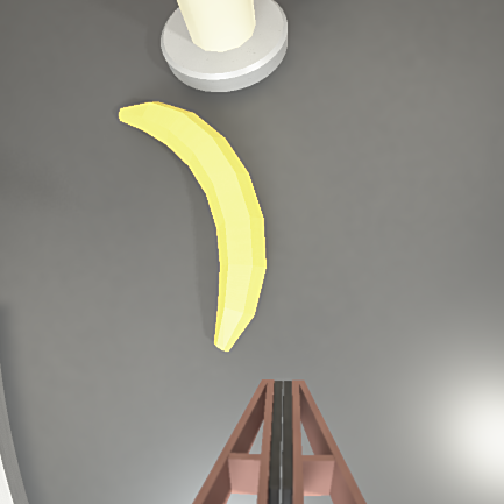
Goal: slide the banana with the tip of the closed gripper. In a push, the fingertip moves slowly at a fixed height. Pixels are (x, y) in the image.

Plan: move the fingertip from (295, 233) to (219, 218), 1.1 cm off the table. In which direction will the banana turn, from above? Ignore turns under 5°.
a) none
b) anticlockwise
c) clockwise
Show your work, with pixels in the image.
In the image, it goes mostly left.
The center of mass is at (210, 192).
The push's line passes below the center of mass.
Pushing left, below the center of mass, turns it clockwise.
Answer: c
